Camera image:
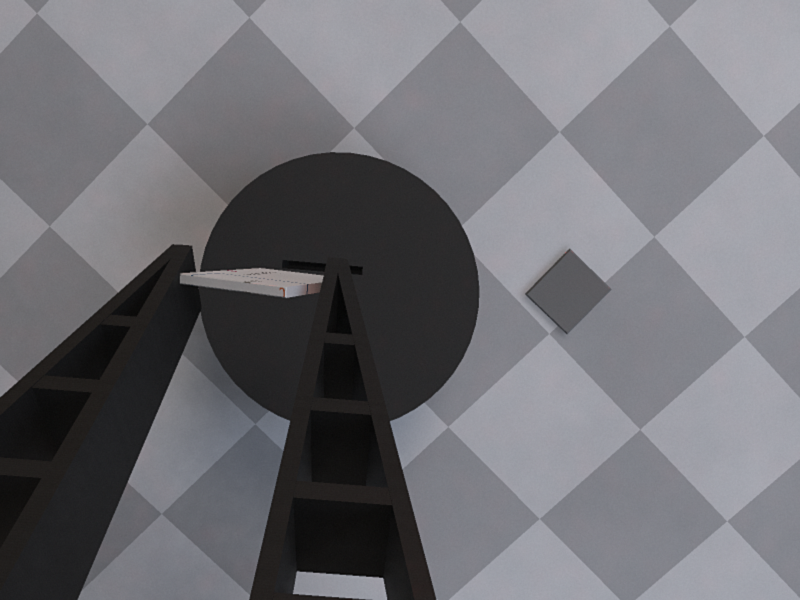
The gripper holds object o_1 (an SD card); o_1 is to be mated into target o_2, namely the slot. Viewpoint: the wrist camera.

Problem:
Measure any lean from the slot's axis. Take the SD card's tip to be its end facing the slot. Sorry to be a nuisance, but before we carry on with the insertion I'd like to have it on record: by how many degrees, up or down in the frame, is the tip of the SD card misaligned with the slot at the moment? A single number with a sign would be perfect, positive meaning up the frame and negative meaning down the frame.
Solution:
-3.0°

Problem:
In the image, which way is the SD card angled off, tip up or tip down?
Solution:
Tip down

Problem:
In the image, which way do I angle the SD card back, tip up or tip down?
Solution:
Tip up

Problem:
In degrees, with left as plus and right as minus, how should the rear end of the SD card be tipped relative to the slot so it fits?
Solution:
-18.0°

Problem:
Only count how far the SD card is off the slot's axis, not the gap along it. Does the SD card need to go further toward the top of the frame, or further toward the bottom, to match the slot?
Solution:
Further toward the bottom

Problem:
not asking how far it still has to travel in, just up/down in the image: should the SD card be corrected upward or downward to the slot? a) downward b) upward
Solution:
a
